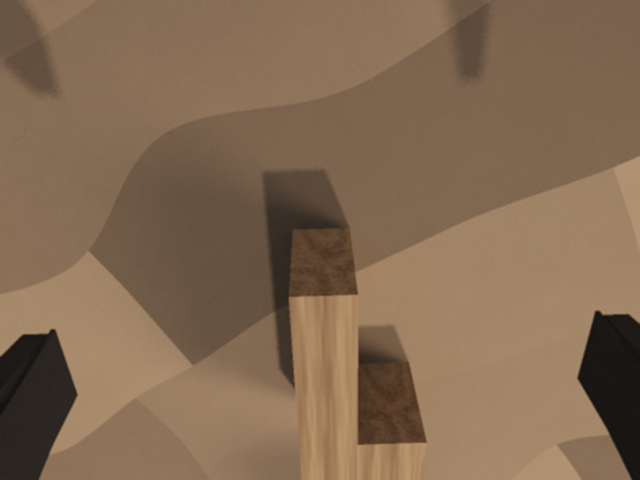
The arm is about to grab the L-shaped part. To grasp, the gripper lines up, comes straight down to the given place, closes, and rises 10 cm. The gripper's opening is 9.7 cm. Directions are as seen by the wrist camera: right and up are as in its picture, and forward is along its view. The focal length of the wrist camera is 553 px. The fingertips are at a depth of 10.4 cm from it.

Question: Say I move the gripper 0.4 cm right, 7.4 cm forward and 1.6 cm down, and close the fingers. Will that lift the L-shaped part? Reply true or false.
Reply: true

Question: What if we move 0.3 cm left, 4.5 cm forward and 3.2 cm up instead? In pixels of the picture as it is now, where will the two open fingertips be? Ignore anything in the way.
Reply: (131, 207) and (491, 195)
